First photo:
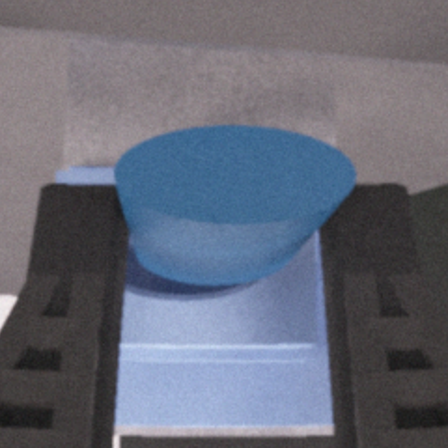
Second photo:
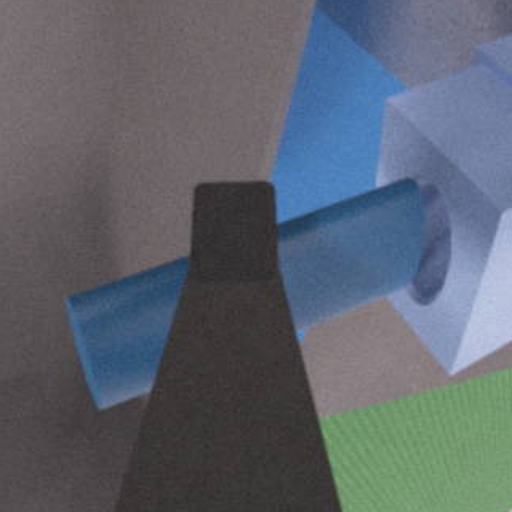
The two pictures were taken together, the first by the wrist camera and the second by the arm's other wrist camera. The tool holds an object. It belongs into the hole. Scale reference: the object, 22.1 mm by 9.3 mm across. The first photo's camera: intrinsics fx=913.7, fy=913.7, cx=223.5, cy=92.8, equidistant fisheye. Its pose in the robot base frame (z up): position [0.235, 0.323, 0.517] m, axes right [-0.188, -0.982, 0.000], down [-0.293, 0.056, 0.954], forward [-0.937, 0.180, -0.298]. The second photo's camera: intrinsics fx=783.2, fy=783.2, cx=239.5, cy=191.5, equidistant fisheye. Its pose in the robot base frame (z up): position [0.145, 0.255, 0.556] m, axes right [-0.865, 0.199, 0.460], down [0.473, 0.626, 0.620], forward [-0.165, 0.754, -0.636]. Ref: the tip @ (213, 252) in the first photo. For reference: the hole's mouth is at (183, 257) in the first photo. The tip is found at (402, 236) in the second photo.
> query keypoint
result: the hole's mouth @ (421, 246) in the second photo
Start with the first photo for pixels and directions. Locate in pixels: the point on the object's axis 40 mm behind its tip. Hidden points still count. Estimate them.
(230, 193)
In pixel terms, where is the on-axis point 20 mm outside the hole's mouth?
(176, 237)
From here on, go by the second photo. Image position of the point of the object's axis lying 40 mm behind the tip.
(143, 335)
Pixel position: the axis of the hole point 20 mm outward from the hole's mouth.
(308, 298)
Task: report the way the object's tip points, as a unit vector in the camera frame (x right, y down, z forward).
[0.90, -0.30, 0.33]
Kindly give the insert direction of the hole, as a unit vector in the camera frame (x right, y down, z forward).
[0.89, -0.35, 0.30]
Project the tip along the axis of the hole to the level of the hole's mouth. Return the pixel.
(425, 225)
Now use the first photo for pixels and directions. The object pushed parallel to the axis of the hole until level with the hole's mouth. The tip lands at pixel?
(214, 256)
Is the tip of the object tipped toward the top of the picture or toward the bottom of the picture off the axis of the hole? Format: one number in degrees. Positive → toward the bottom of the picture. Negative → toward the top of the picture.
1
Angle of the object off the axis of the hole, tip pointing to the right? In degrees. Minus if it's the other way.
-3
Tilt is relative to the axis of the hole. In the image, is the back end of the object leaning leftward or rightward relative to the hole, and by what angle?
Rightward, 3°
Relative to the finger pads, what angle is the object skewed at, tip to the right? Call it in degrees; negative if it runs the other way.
-3
